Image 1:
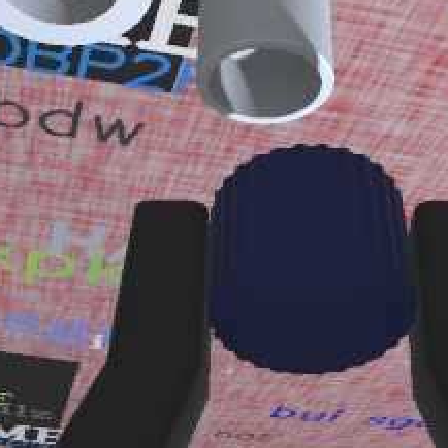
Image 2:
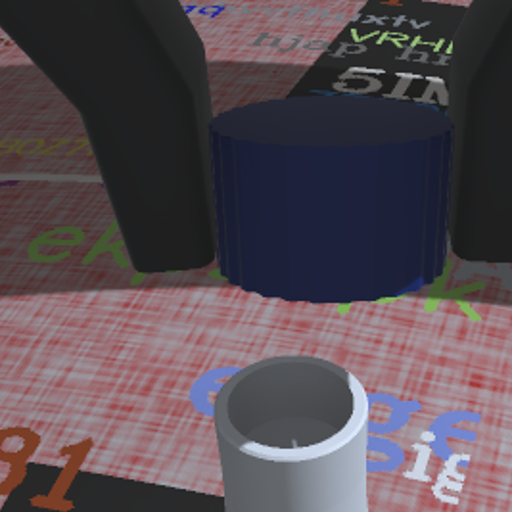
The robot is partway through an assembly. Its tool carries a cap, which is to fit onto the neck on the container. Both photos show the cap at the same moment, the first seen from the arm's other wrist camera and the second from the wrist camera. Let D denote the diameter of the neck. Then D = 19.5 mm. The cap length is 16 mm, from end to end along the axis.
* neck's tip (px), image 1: (265, 84)
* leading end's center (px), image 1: (307, 215)
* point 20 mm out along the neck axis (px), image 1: (266, 205)
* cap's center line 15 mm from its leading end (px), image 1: (312, 306)
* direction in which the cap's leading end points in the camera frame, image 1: [-0.02, -0.66, 0.75]
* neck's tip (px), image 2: (290, 403)
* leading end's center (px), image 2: (331, 258)
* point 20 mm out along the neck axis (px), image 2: (284, 276)
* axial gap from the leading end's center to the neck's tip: 21.9 mm
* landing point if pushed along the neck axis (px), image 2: (332, 399)
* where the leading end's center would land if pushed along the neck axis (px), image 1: (302, 82)

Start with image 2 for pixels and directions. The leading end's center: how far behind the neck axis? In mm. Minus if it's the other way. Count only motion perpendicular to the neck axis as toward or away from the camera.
+0.5

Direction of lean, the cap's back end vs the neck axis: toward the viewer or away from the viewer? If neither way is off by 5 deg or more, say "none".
away

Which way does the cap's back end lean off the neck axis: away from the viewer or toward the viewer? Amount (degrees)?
away, 13.3 deg

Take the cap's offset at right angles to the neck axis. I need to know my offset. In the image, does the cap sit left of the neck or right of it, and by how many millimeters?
Right of it, 5.2 mm
